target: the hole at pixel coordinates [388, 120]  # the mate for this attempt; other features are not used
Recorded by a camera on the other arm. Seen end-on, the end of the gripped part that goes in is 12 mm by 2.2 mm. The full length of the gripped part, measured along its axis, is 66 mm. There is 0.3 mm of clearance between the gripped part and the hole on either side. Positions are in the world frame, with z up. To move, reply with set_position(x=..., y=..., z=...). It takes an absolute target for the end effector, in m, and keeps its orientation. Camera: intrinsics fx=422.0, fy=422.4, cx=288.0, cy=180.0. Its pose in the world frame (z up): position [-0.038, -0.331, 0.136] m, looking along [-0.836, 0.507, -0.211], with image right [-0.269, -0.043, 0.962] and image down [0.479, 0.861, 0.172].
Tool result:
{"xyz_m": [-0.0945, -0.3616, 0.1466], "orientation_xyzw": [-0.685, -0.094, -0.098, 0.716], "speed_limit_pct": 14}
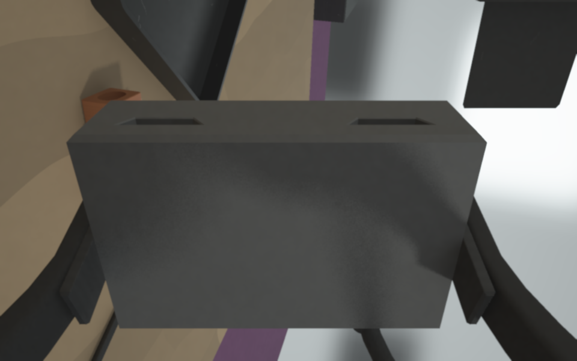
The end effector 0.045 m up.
set_position(x=-0.0945, y=-0.3616, z=0.1916)
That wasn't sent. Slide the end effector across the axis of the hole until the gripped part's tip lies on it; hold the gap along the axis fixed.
set_position(x=-0.1022, y=-0.3610, z=0.1324)
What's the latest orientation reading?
[-0.685, -0.094, -0.098, 0.716]
